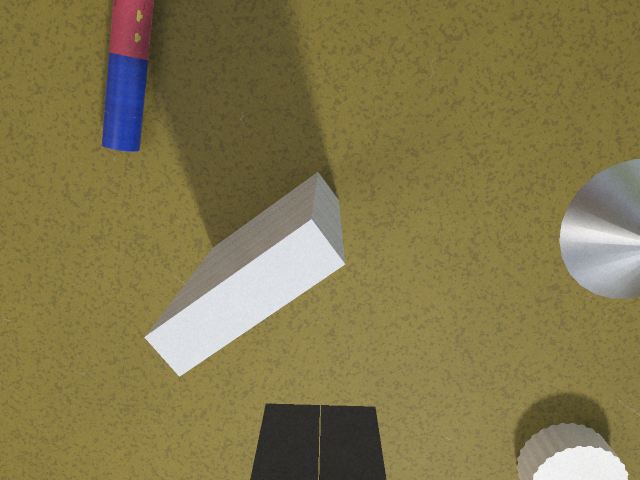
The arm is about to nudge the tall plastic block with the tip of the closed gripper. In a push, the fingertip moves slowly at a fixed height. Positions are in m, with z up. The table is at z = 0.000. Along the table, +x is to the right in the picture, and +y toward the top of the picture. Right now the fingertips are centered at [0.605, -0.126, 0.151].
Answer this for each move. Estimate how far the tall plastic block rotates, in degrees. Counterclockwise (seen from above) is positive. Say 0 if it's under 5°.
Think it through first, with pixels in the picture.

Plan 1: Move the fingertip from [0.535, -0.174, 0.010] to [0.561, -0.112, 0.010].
Center of mass: [262, 254]
Path: [184, 337] to [230, 217]
Looking along the push, its line passes 0.020 m left of the center of mass.
Pushing on the left turns it clockwise.
Answer: -46
